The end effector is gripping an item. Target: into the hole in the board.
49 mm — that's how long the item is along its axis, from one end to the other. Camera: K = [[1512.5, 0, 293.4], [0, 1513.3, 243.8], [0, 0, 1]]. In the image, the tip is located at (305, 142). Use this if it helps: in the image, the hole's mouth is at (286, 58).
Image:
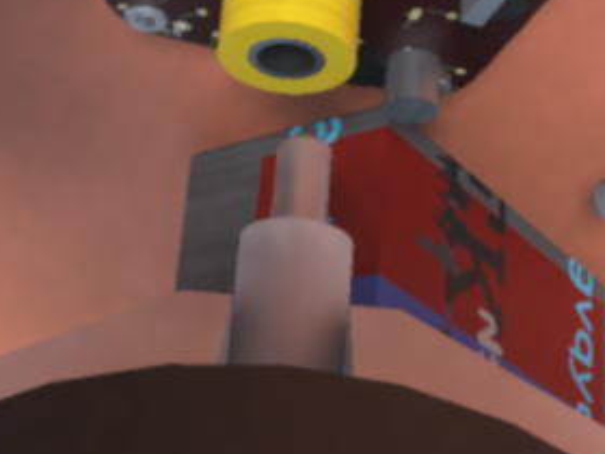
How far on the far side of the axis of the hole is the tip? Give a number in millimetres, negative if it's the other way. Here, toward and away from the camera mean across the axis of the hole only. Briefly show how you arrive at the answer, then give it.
Tip at (305, 142), hole at (286, 58)
Gap along the axis ≈ 7.6 mm
Pushed straight in, it lands at (311, 77)
Its miss has a component of 16.8 px further from the camera
Scale that way ≈ 5.01 px/mm
Offset = 16.8 / 5.01 = 3.4 mm
So: 3.4
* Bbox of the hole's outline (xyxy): [256, 42, 316, 74]
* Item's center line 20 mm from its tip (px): (288, 327)
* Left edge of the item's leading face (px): (286, 140)
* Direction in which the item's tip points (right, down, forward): [0.08, -0.91, 0.41]
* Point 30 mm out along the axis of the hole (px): (259, 336)
